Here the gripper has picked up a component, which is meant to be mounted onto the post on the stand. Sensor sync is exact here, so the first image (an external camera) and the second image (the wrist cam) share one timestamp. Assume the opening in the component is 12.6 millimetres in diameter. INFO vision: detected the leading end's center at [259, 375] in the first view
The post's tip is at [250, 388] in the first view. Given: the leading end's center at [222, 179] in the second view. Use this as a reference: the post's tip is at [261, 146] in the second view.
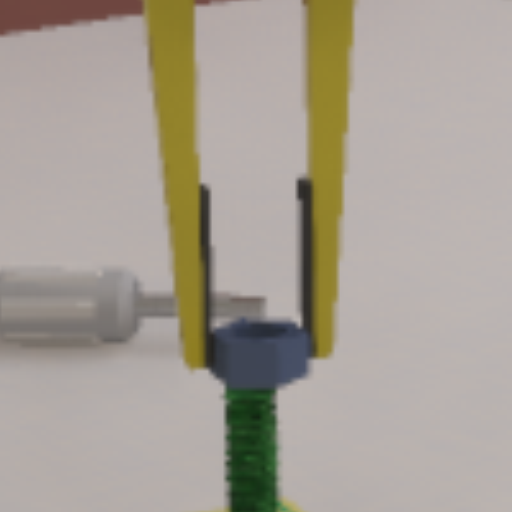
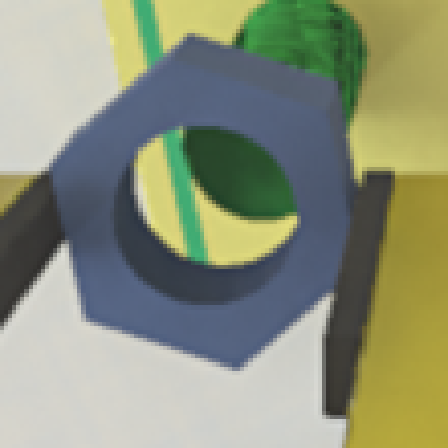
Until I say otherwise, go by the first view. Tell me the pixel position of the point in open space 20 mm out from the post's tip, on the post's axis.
[247, 302]

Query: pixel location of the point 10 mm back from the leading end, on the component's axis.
[258, 332]

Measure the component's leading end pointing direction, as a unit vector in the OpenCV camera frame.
[0.01, 0.98, 0.20]

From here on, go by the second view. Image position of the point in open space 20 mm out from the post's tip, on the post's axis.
[230, 218]

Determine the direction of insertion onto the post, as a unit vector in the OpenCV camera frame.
[0.00, -0.13, 0.99]

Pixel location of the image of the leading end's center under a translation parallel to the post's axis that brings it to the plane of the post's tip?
[226, 172]

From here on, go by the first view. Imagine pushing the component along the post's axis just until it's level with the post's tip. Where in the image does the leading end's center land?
[260, 385]

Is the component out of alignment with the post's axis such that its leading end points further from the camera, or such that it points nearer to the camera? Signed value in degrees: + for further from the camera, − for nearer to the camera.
0

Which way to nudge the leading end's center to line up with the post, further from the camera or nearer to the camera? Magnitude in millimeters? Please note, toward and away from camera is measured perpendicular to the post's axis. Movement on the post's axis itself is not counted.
nearer, 2.3 mm

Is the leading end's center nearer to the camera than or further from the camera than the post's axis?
further

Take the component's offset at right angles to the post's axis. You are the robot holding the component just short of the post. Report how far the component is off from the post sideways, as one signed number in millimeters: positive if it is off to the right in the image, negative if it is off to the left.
+2.3 mm

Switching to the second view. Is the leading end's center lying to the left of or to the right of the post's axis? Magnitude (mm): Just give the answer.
left, 2.6 mm

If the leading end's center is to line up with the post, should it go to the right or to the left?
right

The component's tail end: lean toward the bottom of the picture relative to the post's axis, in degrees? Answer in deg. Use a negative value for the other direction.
0

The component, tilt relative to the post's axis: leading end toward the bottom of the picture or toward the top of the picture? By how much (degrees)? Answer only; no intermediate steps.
0 degrees
